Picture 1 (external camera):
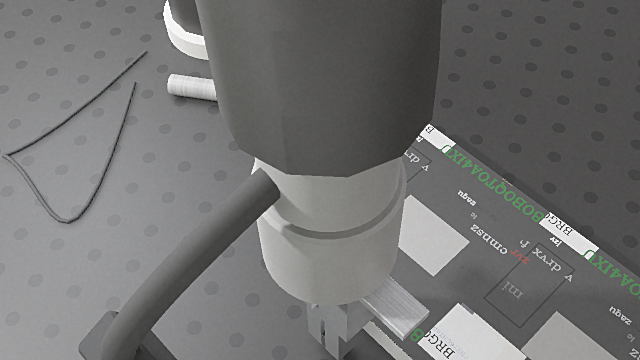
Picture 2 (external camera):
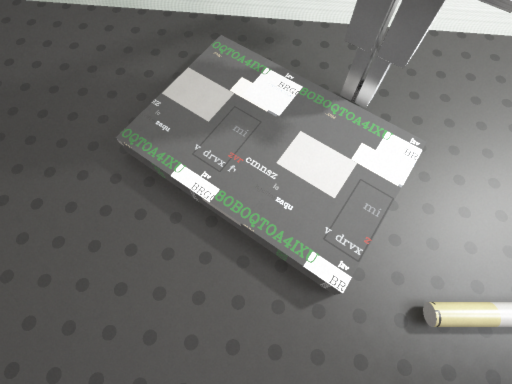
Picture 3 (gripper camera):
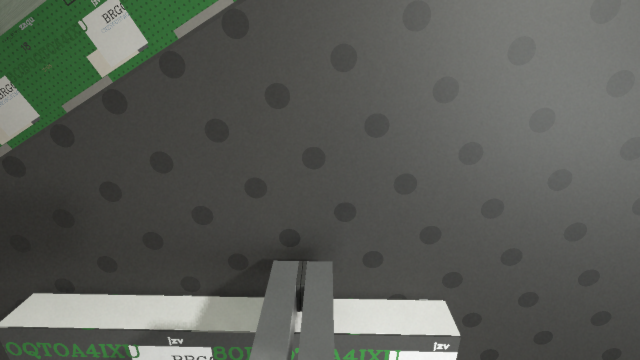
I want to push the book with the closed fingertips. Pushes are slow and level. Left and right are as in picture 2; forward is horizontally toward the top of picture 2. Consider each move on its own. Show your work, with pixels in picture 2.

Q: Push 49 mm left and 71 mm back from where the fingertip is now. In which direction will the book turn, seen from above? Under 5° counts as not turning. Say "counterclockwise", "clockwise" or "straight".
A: Center of mass: (270, 147)
Path: (356, 96) to (307, 164)
Looking along the push, its line passes 35 mm left of the center of mass.
Pushing on the left turns it clockwise.
Answer: clockwise

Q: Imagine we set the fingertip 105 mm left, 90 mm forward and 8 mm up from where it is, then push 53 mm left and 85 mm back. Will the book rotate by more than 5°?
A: Center of mass: (270, 147)
Path: (244, 20) to (184, 86)
Looking along the push, its line passes 97 mm right of the center of mass.
Pushing on the right turns it counterclockwise.
Answer: Yes

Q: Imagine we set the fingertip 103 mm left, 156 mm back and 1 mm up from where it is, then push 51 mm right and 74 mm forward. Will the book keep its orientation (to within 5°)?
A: Center of mass: (270, 147)
Path: (241, 269) to (305, 177)
Looking along the push, its line passes 39 mm right of the center of mass.
Pushing on the right turns it counterclockwise.
Answer: No

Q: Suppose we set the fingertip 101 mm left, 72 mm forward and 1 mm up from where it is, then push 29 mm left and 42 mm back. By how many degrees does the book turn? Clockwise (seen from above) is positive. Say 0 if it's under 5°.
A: Center of mass: (270, 147)
Path: (247, 39) to (216, 71)
Looking along the push, its line passes 90 mm right of the center of mass.
Pushing on the right turns it counterclockwise.
Answer: -12

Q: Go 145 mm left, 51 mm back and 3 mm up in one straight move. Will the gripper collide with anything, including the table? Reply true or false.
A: Path of the gripper's tip: (356, 96) to (194, 142)
Height above the table: 8 mm to 12 mm
After 18 mm, a finger hits the book at (352, 103).
Answer: true

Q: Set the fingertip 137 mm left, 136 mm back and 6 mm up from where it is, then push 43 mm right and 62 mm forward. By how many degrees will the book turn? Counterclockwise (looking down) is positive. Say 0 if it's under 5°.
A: Center of mass: (270, 147)
Path: (196, 239) to (255, 164)
The line of the push goes through the center of mass.
That leaves almost no lever to turn it.
Answer: 0

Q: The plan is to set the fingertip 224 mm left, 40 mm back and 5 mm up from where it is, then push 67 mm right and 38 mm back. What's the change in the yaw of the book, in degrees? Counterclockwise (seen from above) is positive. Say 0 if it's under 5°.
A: Center of mass: (270, 147)
Path: (103, 130) to (177, 169)
Looking along the push, its line passes 57 mm right of the center of mass.
Pushing on the right turns it counterclockwise.
Answer: 14

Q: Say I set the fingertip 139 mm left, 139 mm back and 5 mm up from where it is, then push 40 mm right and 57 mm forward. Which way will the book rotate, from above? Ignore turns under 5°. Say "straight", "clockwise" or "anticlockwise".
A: Center of mass: (270, 147)
Path: (192, 244) to (247, 173)
The line of the push goes through the center of mass.
That leaves almost no lever to turn it.
Answer: straight
